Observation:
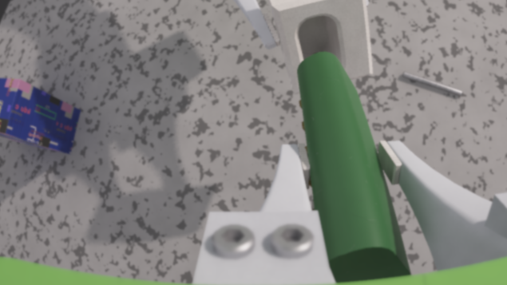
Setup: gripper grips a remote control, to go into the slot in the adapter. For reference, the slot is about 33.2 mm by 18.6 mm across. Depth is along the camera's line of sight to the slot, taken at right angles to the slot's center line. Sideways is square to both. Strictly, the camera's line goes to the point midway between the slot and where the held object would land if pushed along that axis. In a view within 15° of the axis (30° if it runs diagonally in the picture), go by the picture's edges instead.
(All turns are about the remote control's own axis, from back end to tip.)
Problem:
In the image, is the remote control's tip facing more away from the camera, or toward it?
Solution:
away

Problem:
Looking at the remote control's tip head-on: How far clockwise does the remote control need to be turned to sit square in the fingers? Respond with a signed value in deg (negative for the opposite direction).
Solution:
-32
